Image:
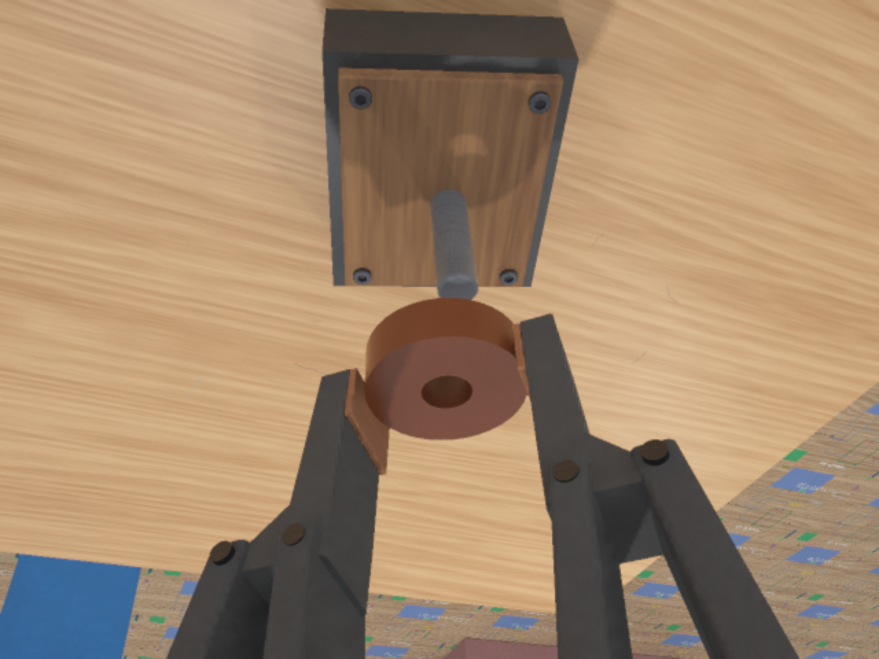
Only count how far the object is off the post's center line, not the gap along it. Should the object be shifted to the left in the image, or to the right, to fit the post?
It should be shifted to the right.

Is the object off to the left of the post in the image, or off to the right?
It's off to the left.

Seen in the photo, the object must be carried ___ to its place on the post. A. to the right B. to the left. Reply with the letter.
A
